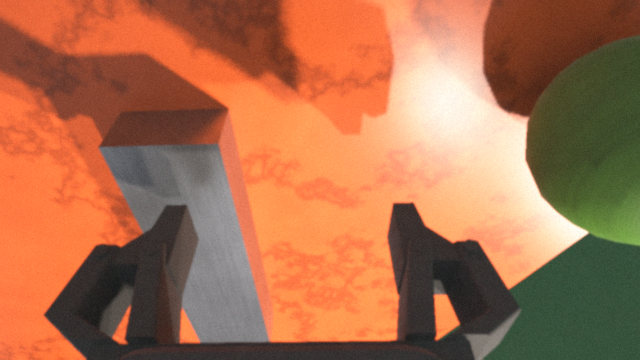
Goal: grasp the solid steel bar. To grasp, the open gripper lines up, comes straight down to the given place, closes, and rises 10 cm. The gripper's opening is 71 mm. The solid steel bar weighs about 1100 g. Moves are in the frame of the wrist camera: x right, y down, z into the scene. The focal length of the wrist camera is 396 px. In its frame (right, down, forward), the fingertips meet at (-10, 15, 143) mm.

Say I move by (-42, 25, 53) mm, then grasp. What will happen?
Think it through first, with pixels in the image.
Open fingertips: (143, 261) and (287, 259)
Their height above the table: 15 mm
Way in: clear.
The fingers overlap it by 8 mm from their tips.
Width at the pads: 42 mm
Once gripped, the pads press on it head-on.
Weight: about 1100 g
Center of mass: (212, 254), 1 mm horizontally from the middle of where it's gripped
The pads can hold that.
Answer: It's held firmly, and lifts cleanly.
